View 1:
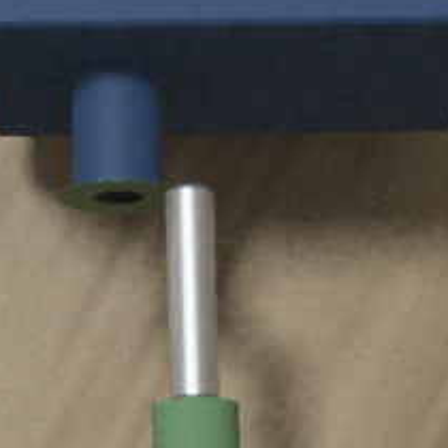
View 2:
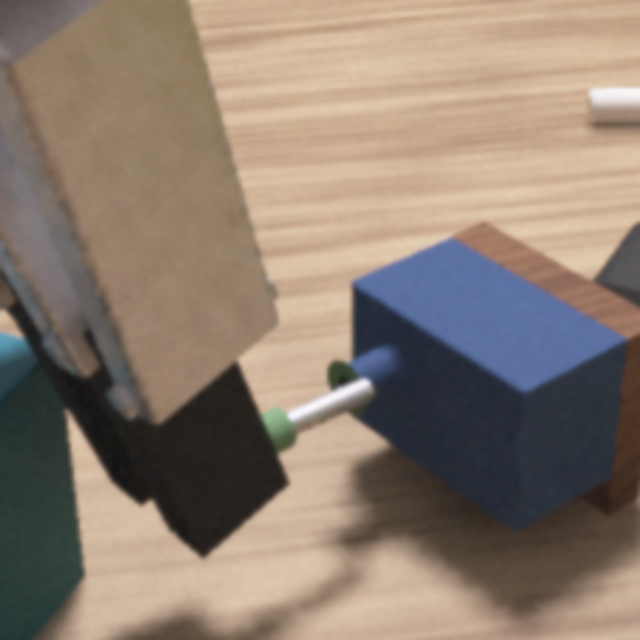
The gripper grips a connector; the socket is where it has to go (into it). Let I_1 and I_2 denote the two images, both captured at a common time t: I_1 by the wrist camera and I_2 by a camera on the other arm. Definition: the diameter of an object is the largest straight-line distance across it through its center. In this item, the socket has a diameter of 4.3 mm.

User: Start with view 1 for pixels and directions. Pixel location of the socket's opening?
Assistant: [118, 196]
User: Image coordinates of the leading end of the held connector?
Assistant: [189, 188]
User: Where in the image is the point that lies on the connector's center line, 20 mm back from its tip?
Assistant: [195, 430]
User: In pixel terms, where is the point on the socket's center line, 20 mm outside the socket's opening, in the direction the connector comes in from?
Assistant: [122, 435]
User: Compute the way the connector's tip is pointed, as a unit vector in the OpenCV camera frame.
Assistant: [-0.03, -0.99, 0.10]
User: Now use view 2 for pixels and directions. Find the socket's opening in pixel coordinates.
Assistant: [346, 387]
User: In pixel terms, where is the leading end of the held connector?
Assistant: [368, 389]
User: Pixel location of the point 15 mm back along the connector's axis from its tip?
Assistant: [297, 421]
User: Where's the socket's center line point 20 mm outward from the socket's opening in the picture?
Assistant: [251, 433]
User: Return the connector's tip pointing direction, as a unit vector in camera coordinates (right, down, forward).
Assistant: [0.75, -0.34, 0.56]
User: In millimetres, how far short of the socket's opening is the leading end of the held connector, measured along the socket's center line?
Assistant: 0.2 mm
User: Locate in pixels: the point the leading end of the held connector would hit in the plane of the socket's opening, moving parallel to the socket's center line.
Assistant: [369, 388]
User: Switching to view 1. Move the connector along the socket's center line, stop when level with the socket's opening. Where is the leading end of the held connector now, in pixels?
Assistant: [189, 186]
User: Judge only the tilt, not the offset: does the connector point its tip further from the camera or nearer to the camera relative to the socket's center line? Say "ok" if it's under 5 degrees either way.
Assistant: ok
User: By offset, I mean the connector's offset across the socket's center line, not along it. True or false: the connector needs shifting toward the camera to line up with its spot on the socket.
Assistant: False
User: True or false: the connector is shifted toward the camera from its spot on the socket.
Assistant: True
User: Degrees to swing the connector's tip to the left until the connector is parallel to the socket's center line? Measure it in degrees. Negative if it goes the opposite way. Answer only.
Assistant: 0
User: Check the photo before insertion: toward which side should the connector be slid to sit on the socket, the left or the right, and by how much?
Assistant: The left, 5.8 mm
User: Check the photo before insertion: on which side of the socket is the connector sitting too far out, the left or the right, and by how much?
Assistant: The right, 5.8 mm
